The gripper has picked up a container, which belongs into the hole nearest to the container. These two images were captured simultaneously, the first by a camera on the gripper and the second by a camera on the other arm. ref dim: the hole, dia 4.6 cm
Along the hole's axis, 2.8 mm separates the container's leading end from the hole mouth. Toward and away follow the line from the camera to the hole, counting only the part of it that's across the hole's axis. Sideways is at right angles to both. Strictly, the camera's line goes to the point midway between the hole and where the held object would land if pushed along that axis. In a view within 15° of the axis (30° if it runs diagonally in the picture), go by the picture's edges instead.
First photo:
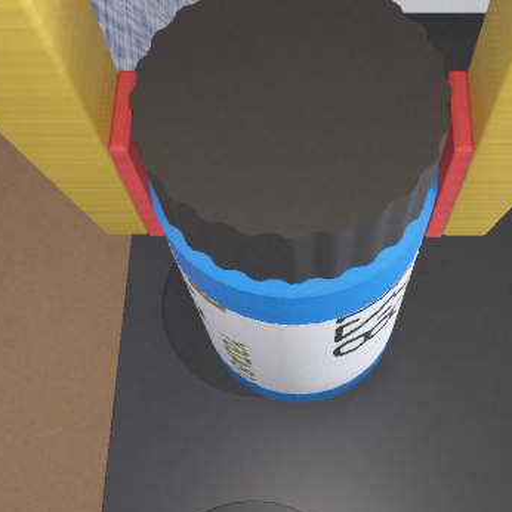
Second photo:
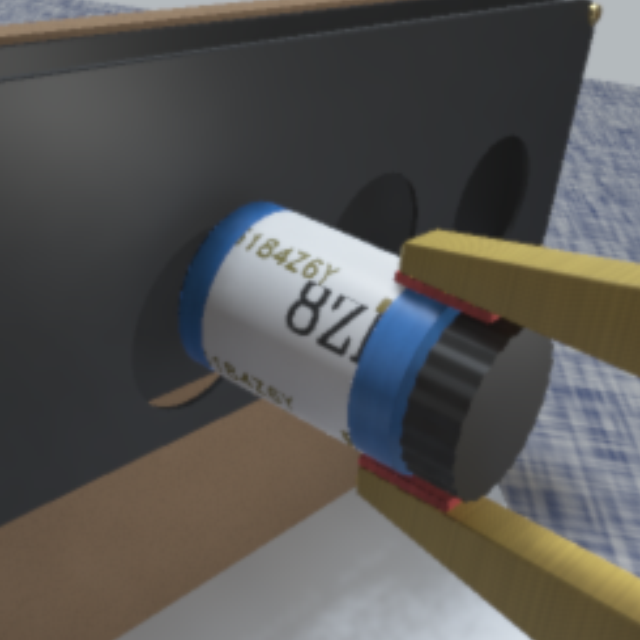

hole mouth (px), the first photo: (261, 300)
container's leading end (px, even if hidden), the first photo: (300, 317)
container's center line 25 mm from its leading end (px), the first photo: (298, 268)
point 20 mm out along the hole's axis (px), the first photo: (254, 261)
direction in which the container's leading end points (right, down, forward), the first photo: [0.01, 0.32, 0.95]
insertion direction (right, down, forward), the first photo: [0.01, 0.32, 0.95]
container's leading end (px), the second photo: (232, 280)
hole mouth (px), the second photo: (203, 317)
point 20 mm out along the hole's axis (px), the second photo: (269, 351)
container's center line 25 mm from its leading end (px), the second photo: (318, 322)
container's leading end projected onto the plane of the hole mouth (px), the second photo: (223, 276)
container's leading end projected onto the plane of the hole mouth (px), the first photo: (300, 321)

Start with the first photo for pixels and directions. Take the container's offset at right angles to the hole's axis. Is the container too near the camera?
Yes

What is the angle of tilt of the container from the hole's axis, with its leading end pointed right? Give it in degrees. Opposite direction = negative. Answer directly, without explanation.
0.0
